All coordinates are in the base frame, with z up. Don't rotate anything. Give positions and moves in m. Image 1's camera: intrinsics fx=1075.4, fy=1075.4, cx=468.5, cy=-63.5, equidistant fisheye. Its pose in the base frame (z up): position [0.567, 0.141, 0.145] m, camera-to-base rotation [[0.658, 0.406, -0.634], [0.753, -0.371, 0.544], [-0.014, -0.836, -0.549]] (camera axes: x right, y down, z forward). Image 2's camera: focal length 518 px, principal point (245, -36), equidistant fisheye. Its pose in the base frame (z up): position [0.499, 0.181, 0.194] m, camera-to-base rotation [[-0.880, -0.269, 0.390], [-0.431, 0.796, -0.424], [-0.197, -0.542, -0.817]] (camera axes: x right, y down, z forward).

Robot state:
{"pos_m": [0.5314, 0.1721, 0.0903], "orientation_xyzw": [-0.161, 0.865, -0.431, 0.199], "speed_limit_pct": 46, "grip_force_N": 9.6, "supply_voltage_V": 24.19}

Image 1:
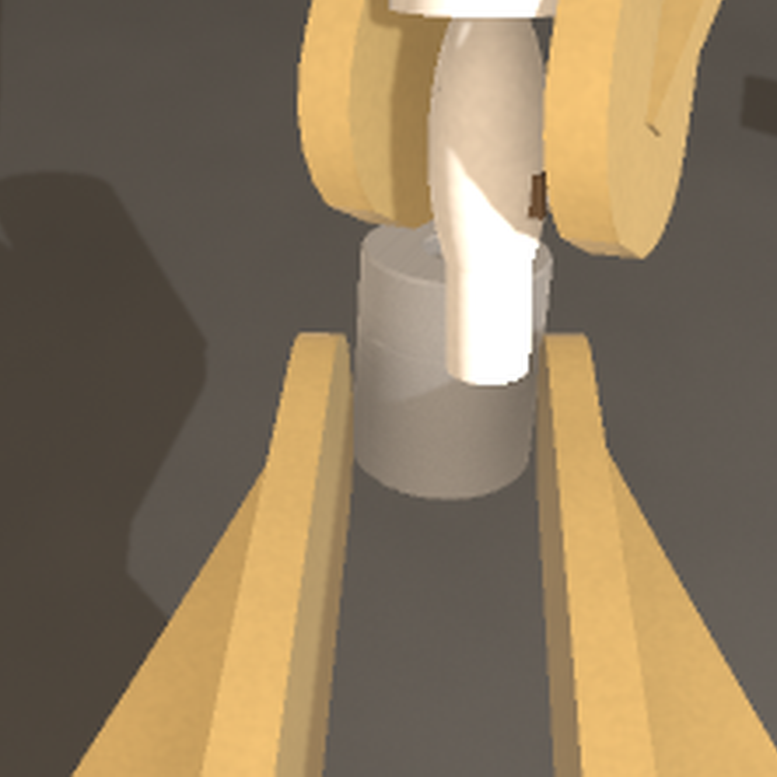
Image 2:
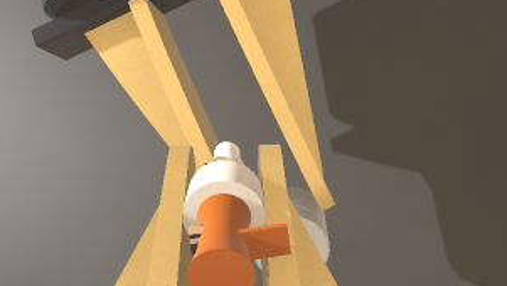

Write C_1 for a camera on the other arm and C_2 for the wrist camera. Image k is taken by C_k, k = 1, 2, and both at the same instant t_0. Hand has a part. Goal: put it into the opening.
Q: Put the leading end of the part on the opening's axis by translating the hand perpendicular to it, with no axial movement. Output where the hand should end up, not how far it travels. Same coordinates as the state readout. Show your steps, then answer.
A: Now at [0.5314, 0.1721, 0.0903]
Move by [-0.0215, 0.0157, -0.0135]
x: 0.5314 - 0.0215 = 0.5099
y: 0.1721 + 0.0157 = 0.1878
z: 0.0903 - 0.0135 = 0.0768
=> [0.5099, 0.1878, 0.0768]
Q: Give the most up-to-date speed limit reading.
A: 46%
